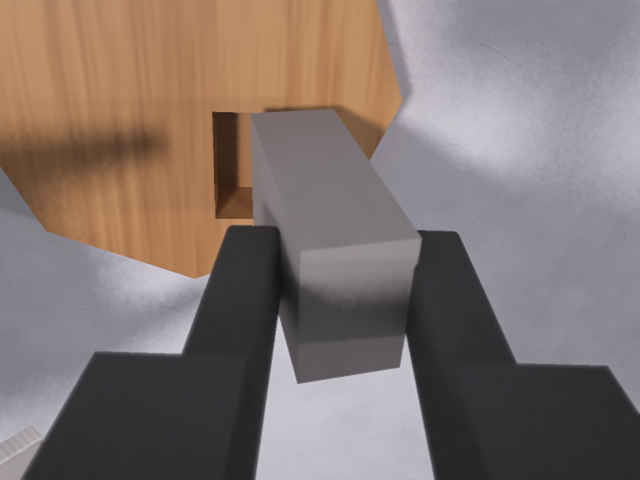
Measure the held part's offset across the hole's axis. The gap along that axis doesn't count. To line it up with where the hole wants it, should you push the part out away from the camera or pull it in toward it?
Push out

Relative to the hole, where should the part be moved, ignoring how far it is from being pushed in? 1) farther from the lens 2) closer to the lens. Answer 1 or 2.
1

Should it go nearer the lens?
No

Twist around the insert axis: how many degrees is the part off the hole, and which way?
2°, counterclockwise

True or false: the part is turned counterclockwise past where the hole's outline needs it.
True

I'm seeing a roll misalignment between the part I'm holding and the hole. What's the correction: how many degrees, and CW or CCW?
2° CW

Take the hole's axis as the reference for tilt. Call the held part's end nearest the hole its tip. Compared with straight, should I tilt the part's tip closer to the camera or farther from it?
Farther from the camera.

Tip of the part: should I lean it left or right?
Right.

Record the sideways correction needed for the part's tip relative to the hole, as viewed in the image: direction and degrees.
Right, 7°

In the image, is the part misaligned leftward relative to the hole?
No

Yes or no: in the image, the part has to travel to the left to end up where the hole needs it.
Yes
